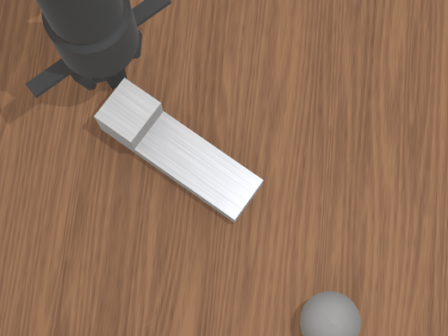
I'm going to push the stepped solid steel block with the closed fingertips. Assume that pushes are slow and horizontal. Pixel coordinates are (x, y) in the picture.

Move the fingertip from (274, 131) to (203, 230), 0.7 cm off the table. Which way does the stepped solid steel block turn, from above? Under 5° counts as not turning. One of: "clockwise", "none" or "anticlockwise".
clockwise
